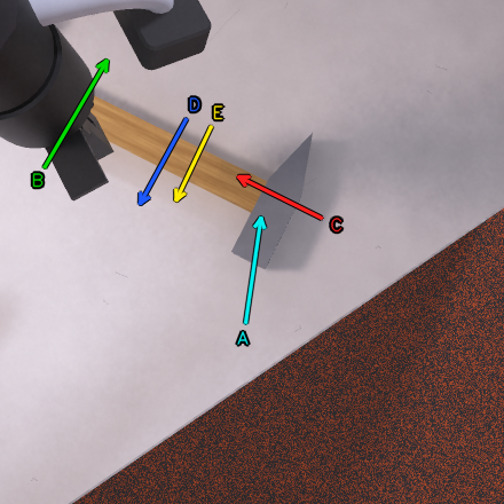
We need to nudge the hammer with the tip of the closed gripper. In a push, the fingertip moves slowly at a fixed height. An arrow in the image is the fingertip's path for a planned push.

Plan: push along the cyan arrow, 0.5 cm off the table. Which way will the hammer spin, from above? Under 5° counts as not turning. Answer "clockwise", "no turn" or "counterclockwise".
no turn
